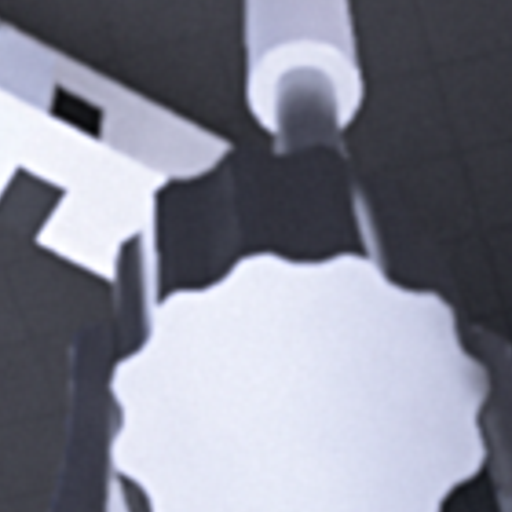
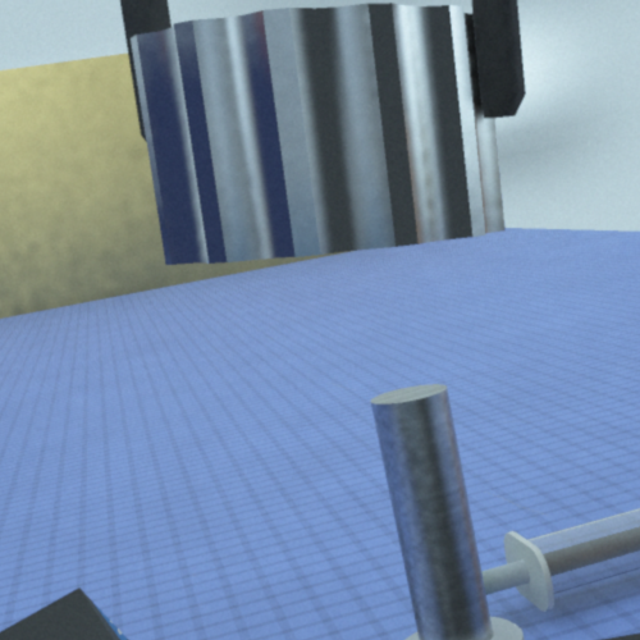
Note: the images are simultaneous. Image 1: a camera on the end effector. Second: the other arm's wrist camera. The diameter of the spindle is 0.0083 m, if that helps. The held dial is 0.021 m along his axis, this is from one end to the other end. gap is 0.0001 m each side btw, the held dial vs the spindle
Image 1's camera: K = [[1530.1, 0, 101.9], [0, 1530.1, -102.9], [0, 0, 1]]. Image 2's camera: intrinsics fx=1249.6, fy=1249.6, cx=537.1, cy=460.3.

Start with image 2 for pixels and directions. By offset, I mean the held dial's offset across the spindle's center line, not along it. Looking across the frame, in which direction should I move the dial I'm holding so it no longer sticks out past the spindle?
To the right.
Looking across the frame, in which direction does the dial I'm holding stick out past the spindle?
To the left.
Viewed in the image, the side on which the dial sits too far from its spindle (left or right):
Left
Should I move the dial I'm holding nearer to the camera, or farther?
I should move it nearer.
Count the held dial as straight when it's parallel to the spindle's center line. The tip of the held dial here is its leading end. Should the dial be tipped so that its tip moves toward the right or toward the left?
Its tip should move toward the right.
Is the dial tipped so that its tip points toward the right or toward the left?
Its tip points toward the left.
